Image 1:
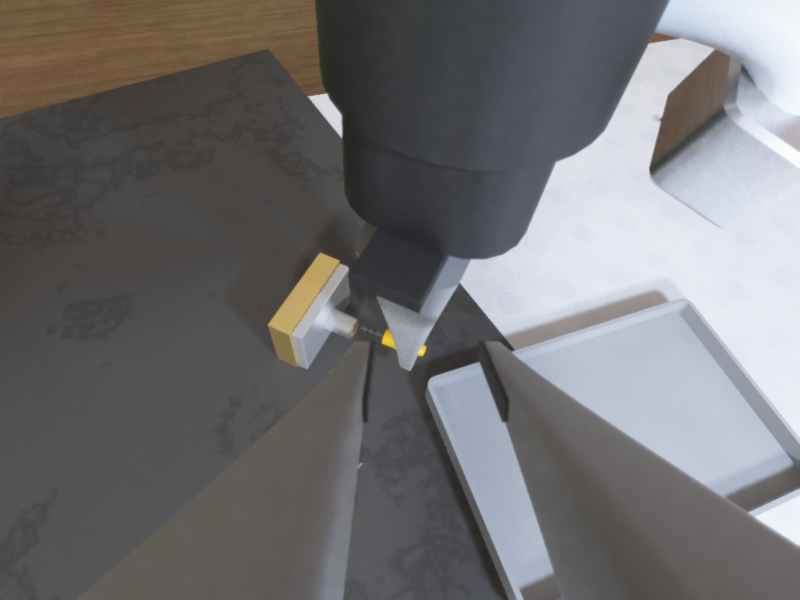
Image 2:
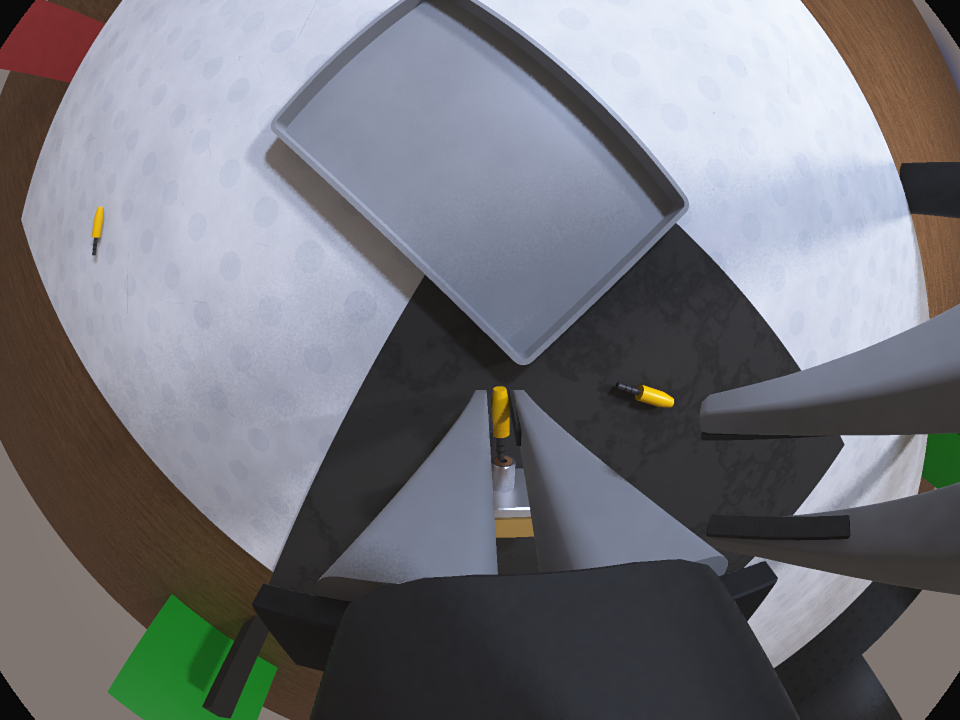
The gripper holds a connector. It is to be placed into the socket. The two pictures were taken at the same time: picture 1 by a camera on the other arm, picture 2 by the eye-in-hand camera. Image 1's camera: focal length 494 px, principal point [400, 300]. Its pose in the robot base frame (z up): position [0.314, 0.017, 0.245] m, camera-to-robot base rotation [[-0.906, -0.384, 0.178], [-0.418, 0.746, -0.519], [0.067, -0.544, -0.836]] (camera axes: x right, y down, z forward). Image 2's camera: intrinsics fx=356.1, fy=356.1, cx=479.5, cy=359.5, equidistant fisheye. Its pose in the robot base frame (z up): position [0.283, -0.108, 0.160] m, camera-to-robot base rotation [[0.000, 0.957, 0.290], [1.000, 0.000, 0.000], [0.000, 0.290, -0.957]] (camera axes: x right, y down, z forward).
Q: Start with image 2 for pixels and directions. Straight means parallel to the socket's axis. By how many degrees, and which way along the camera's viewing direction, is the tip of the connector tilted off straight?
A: 2° away from the camera

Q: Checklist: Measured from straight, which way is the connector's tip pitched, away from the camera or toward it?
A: The tip is pitched 2° away from the camera.

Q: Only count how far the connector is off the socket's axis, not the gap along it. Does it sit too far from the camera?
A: No.

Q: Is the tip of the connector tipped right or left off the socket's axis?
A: right

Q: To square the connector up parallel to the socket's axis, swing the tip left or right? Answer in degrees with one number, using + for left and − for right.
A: 2
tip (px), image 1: [360, 326]
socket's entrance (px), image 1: [354, 329]
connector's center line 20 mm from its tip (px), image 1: [395, 340]
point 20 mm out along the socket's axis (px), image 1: [388, 344]
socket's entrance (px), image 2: [503, 460]
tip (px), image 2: [500, 458]
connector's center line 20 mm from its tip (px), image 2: [500, 421]
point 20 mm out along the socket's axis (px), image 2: [504, 423]
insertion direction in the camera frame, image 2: [0.00, 0.96, 0.29]
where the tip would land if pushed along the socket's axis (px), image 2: [500, 464]
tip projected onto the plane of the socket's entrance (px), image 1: [355, 324]
